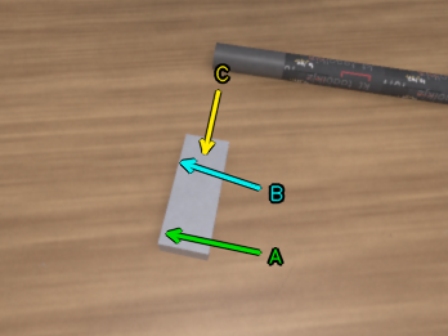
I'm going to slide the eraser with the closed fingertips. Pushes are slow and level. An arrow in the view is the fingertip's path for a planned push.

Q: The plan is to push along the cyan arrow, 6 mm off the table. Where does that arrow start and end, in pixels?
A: From [258, 188] to [182, 162]

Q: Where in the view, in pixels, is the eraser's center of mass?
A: [196, 193]

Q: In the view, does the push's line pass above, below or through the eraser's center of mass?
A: Above it

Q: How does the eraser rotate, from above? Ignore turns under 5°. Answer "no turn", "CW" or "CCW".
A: CCW
